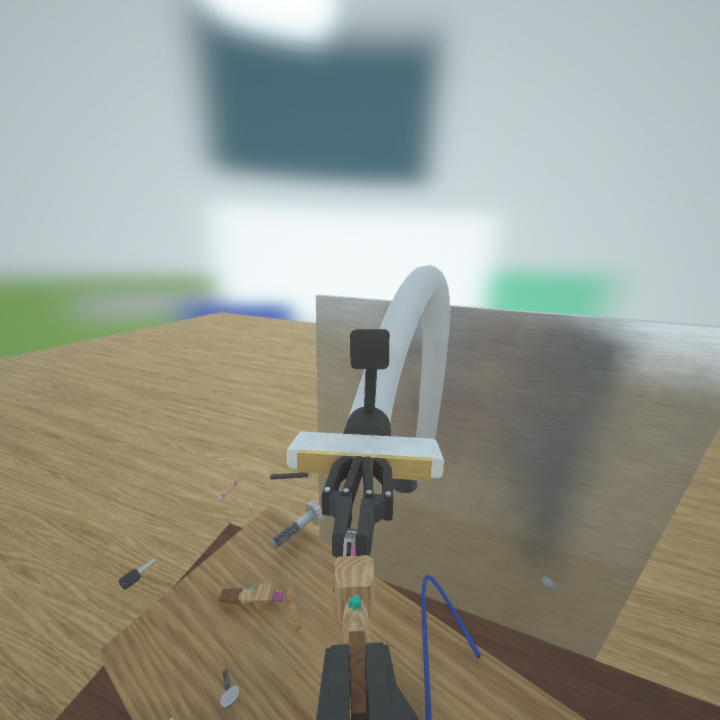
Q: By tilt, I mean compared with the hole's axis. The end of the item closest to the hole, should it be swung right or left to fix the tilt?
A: It should be swung right.

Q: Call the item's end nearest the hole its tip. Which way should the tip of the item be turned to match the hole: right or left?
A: Right

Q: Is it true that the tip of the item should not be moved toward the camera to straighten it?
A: Yes

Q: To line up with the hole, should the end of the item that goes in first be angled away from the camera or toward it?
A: away

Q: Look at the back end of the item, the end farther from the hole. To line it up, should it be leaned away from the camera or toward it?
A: Toward it

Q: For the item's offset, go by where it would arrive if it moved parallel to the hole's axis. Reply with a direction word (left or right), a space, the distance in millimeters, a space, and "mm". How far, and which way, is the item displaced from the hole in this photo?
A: right 3 mm

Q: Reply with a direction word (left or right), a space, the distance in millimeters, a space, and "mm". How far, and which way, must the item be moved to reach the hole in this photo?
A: left 3 mm

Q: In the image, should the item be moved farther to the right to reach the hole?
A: No
